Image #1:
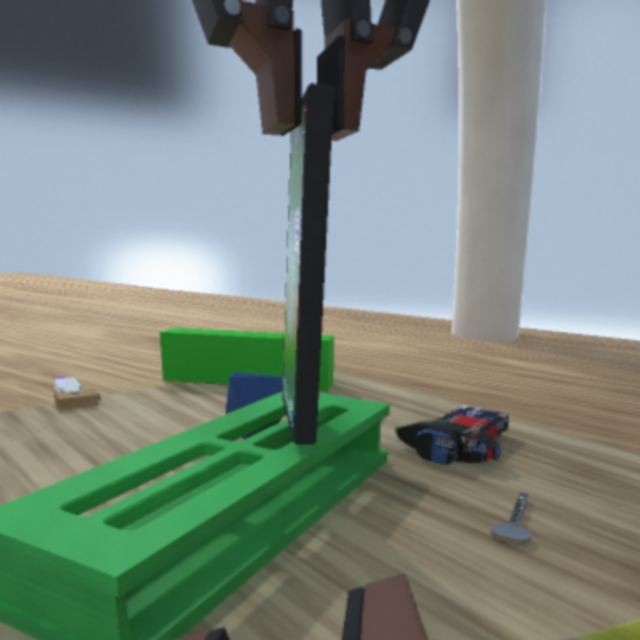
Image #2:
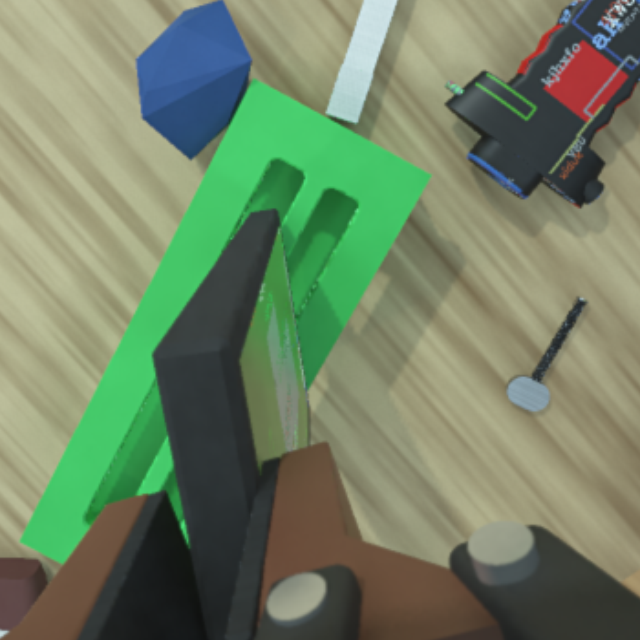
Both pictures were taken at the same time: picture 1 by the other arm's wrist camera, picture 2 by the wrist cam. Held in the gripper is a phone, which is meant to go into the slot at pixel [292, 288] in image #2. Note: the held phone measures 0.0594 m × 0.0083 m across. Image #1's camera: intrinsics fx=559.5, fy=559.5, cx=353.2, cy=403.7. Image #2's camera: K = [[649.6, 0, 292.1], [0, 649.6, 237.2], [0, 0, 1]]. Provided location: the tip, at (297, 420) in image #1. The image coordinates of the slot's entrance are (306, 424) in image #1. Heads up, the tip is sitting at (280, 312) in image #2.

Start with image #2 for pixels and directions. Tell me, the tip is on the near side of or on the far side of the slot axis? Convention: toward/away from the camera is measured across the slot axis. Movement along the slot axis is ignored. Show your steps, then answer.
Image #2: tip at (280, 312), slot at (292, 288)
Image #1: tip at (297, 420), slot at (306, 424)
Let g be the gap along the axis, d the offset away from image #2's camera, and s the offset to the right in image #2
s ≈ -1.8 mm
In image #2 it looks 7.4 mm out along the axis: 0.25 g + 0.97 d + 0.02 s = 7.4
In image #1 it looks 1.8 mm out along the axis: 0.95 g - 0.3 d - 0.09 s = 1.8
Solving: g = 3.8 mm, d = 6.7 mm
Final answer: Far side

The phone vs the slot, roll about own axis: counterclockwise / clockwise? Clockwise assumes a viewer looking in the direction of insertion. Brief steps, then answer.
Across its tip, its midline runs from (269, 313) to (290, 310)
Matched to the slot, that would run from (270, 307) to (289, 317)
So it's rolled about 37° counterclockwise
Final answer: Counterclockwise

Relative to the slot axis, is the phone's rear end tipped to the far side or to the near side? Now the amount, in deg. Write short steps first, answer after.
Tip at (280, 312)
50 mm back along its center line: (270, 377)
If it were straight, that would be at (261, 379)
The difference has a component of 3.9 px to the near side
At about 4.52 px/mm, that's 3.9 / 4.52 = 0.9 mm
Its rear end leans asin(0.9 / 50) = 1° that way, so its tip points to the far side
Final answer: Near side, 1°

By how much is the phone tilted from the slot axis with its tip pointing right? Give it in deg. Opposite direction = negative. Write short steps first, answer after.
Tip at (280, 312)
50 mm back along its center line: (270, 377)
If it were straight, that would be at (261, 379)
The difference has a component of 8.6 px right
At about 4.79 px/mm, that's 8.6 / 4.79 = 1.8 mm
Its rear end leans asin(1.8 / 50) = 2° that way, so its tip points left
Final answer: -2

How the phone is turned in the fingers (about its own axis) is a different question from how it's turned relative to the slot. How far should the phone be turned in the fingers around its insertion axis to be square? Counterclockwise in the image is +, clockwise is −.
10°

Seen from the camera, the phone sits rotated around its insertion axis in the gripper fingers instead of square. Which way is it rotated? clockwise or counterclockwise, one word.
clockwise
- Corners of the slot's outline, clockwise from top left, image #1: (251, 444), (329, 404), (350, 408), (275, 450)
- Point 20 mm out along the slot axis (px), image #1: (306, 378)
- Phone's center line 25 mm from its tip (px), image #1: (299, 359)
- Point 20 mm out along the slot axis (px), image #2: (288, 307)
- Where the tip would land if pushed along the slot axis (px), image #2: (281, 308)
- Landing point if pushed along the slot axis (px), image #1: (297, 429)

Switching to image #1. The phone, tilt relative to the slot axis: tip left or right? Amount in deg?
Left, 2°

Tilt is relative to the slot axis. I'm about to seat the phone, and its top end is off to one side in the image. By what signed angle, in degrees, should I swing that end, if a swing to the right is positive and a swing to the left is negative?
-2°
